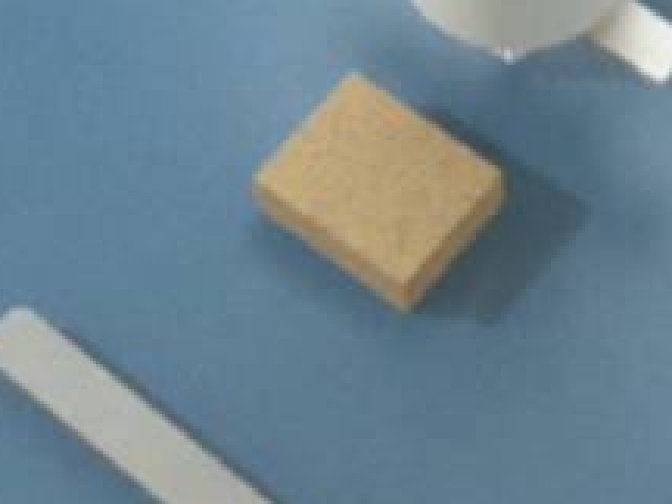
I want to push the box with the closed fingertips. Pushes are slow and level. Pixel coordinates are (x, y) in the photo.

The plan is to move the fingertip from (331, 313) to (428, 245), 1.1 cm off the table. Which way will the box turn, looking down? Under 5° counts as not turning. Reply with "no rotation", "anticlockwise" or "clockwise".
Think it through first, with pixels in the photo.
In the photo, it goes mostly right.
The center of mass is at (379, 190).
The push's line passes below the center of mass.
Pushing right, below the center of mass, turns it counterclockwise.
Answer: anticlockwise
